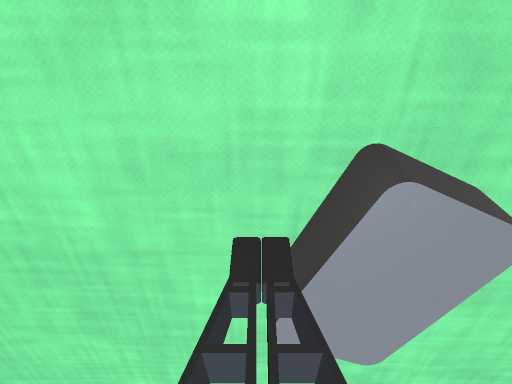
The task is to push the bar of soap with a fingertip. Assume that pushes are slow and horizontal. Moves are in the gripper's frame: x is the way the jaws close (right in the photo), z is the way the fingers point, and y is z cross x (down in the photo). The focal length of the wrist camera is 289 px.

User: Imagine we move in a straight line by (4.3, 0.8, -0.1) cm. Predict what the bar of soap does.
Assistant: It slides, and turns clockwise by about 15° (seen from above).

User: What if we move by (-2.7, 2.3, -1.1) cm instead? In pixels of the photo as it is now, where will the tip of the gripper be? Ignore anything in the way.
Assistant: (193, 309)

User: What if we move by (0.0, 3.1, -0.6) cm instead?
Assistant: (261, 307)

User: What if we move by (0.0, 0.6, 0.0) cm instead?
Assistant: (261, 257)

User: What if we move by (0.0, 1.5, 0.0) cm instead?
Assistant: (261, 272)

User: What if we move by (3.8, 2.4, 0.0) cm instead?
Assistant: (351, 285)
